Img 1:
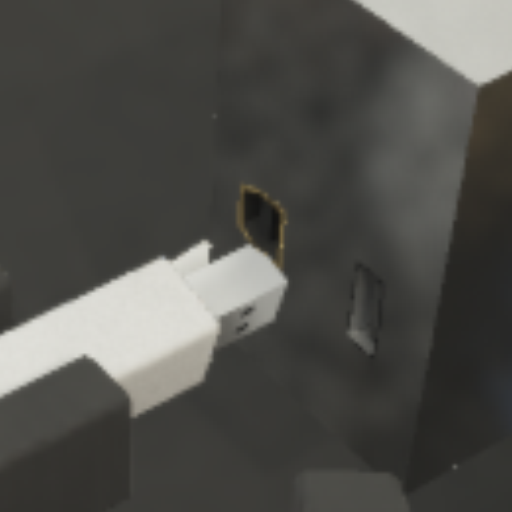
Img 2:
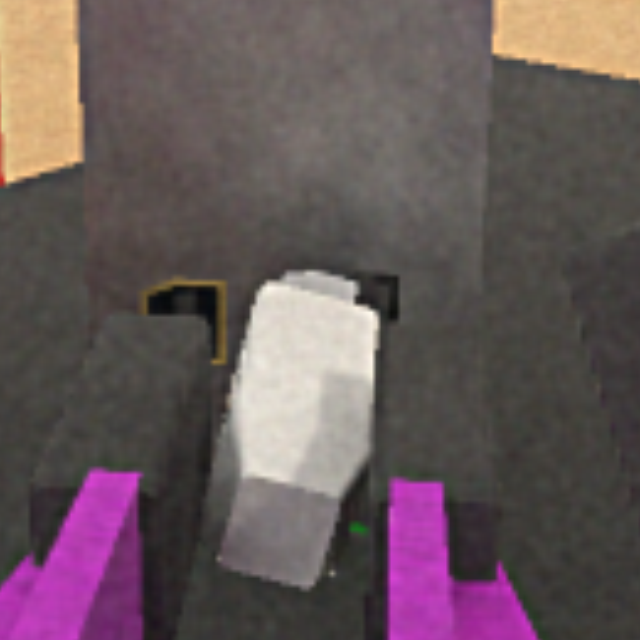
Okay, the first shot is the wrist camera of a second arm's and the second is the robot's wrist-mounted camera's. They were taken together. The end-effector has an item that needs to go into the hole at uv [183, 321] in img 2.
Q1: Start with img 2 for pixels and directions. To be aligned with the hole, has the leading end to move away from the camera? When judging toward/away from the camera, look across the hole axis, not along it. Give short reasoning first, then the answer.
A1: Img 2: leading end at (312,307), hole at (183,321)
Img 1: leading end at (263,279), hole at (260,222)
Let g be the gap along the axis, d the offset away from img 2's camera, and s the offset to the right in img 2
s ≈ 12.8 mm
In img 2 it looks -5.9 mm out along the axis: 0.39 g + 0.92 d - 0.08 s = -5.9
In img 1 it looks 2.5 mm out along the axis: 0.86 g + 0.45 d - 0.24 s = 2.5
Solving: g = 11.9 mm, d = -10.3 mm
Answer: Yes
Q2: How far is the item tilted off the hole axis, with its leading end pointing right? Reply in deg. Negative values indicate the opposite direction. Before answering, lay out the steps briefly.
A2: Leading end at (312,307)
30 mm back along its center line: (293,434)
If it were straight, that would be at (290,433)
The difference has a component of 3.2 px right
At about 11.65 px/mm, that's 3.2 / 11.65 = 0.3 mm
Its back end leans asin(0.3 / 30) = 1° that way, so its leading end points left
Answer: -1
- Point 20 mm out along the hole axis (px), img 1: (137,281)
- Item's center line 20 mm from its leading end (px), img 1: (130,346)
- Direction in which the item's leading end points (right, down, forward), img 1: [0.81, -0.44, 0.38]
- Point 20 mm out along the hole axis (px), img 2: (156,395)
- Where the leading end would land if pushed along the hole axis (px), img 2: (318,268)
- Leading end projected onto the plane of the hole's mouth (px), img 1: (338,242)
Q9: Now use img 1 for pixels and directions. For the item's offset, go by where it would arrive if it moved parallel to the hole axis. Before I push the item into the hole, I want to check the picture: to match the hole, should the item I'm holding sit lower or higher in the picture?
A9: higher
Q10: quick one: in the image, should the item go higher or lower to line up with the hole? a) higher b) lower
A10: a
